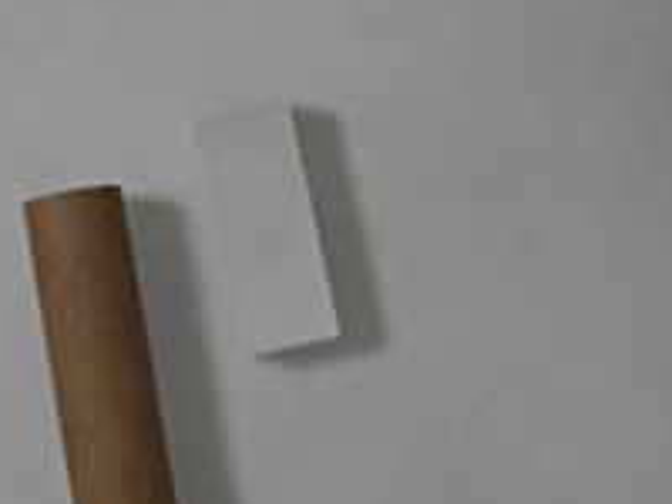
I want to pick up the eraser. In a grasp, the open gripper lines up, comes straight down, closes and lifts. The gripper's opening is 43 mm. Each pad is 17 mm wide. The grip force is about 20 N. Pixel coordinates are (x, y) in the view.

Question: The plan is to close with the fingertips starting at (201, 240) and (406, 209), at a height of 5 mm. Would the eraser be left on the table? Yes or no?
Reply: No
